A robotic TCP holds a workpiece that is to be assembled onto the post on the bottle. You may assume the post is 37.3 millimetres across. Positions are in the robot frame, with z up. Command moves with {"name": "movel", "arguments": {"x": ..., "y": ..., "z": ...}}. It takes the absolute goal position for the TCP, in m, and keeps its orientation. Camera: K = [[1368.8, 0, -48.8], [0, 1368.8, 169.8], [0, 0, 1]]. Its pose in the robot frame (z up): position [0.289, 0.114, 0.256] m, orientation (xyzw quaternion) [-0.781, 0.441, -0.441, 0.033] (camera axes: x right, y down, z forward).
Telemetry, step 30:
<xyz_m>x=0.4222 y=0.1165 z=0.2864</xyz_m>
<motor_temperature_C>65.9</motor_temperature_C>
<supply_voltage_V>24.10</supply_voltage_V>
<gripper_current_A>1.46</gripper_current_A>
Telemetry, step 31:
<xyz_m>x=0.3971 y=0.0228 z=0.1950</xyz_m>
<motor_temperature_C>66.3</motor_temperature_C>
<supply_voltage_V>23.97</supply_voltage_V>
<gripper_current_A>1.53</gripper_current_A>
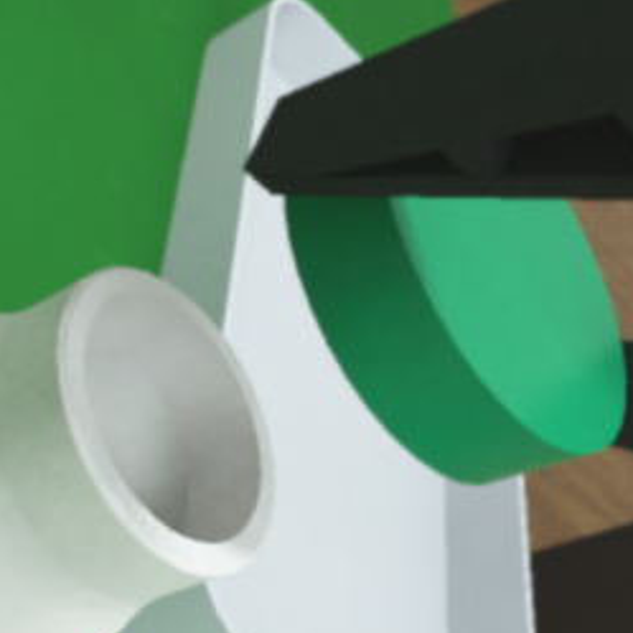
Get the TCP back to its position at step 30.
{"name": "movel", "arguments": {"x": 0.4222, "y": 0.1165, "z": 0.2864}}
